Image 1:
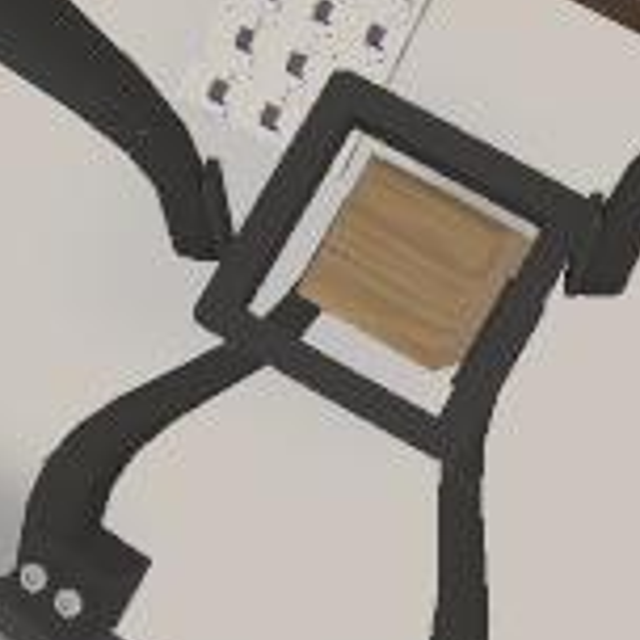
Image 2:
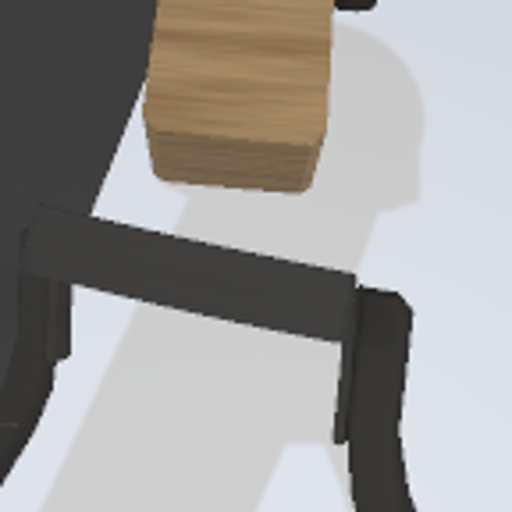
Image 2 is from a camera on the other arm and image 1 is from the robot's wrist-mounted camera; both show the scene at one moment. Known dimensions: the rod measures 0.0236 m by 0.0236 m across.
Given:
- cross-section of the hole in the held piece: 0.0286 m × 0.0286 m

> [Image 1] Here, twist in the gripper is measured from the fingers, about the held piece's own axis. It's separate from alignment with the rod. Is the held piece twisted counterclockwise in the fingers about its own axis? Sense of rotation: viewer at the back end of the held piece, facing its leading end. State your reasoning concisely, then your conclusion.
Across its leading end, its midline runs from (270, 201) to (521, 340)
Square in the fingers, that would run from (251, 257) to (538, 283)
So it's rolled about 24° clockwise
=> No

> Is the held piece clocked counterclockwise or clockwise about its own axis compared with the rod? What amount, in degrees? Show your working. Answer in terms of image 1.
Across its leading end, its midline runs from (270, 201) to (521, 340)
Matched to the rod, that would run from (271, 199) to (520, 342)
So it's rolled about 1° counterclockwise
=> Counterclockwise, 1°

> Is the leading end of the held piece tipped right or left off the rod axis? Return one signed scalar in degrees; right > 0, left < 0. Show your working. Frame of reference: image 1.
Leading end at (394, 270)
10 mm back along its center line: (394, 258)
If it were straight, that would be at (377, 268)
The difference has a component of 16.4 px right
At about 7.9 px/mm, that's 16.4 / 7.9 = 2.1 mm
Its back end leans asin(2.1 / 10) = 12° that way, so its leading end points left
=> -12

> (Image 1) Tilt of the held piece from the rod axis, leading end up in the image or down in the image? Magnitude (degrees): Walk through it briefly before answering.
Leading end at (394, 270)
10 mm back along its center line: (394, 258)
If it were straight, that would be at (377, 268)
The difference has a component of 9.7 px up in the image
At about 8.1 px/mm, that's 9.7 / 8.1 = 1.2 mm
Its back end leans asin(1.2 / 10) = 7° that way, so its leading end points down in the image
=> Down, 7°

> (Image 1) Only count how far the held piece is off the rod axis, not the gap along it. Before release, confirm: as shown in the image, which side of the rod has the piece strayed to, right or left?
Right

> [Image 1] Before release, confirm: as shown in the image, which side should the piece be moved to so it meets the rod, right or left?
Left

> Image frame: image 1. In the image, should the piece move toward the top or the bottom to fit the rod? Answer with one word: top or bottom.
top
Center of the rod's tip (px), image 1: (399, 260)
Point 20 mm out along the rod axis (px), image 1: (366, 256)
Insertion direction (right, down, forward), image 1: [0.24, 0.06, 0.97]
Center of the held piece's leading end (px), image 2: (203, 249)
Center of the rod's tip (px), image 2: (231, 164)
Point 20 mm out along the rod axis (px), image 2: (217, 307)
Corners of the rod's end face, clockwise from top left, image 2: (154, 130), (311, 145), (299, 194), (162, 181)
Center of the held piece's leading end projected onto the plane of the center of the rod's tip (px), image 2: (213, 162)
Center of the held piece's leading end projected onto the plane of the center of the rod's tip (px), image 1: (413, 272)
